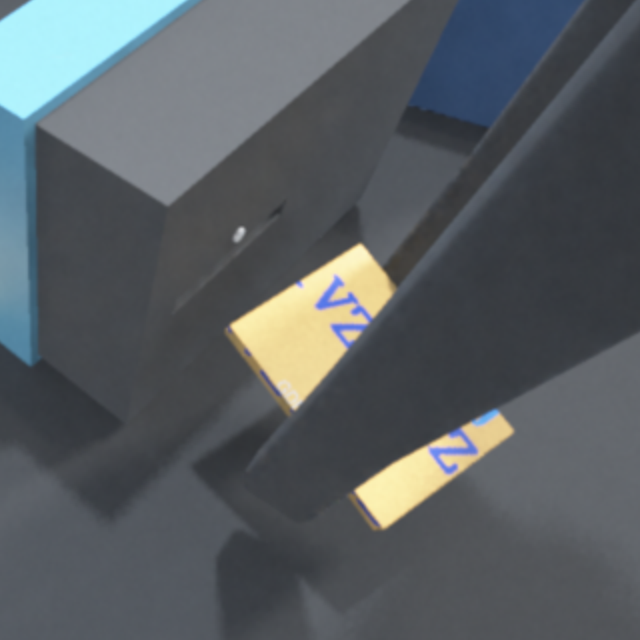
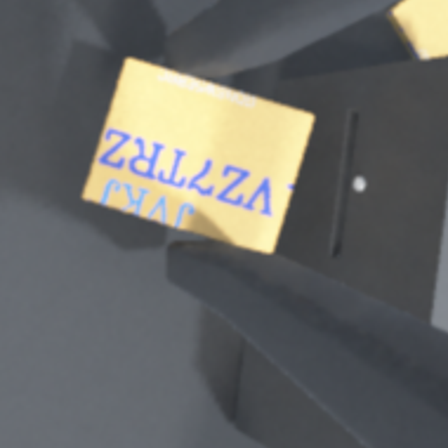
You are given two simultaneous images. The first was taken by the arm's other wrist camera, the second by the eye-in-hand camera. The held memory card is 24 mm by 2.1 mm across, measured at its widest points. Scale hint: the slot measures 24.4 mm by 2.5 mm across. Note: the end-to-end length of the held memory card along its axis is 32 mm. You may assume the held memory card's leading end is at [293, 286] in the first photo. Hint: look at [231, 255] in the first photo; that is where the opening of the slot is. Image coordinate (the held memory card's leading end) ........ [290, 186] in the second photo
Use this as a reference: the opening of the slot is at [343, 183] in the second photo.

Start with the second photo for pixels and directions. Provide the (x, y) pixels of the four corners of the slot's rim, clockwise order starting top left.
[348, 110], [358, 109], [339, 256], [330, 255]

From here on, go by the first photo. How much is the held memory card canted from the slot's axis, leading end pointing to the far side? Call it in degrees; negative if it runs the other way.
-6.3

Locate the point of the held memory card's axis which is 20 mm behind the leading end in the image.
[386, 405]

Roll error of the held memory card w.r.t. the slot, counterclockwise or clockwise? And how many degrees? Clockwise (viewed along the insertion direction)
1.4° counterclockwise

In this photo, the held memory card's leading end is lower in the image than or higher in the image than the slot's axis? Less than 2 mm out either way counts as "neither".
neither

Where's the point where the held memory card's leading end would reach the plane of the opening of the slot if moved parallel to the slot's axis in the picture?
[237, 251]

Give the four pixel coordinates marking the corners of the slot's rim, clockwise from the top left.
[177, 300], [284, 202], [280, 214], [174, 311]

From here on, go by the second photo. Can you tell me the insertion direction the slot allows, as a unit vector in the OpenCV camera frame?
[0.96, 0.11, 0.25]

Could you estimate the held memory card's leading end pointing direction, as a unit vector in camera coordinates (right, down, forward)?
[0.95, 0.30, -0.04]

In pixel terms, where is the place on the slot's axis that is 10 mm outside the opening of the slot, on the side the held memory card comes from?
[290, 176]

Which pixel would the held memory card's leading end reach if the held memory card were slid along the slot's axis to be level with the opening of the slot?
[340, 192]

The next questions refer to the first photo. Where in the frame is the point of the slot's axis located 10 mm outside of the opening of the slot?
[291, 293]

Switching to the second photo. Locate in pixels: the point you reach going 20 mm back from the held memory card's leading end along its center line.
[174, 149]

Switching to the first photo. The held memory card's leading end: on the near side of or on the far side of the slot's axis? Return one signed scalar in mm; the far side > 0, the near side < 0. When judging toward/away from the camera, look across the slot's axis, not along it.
1.5

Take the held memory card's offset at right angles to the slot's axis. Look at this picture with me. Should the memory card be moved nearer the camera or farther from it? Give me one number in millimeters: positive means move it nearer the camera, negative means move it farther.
+1.5 mm

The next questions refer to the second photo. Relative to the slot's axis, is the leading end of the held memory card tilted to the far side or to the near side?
Near side

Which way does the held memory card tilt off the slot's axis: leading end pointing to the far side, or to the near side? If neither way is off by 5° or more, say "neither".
Near side
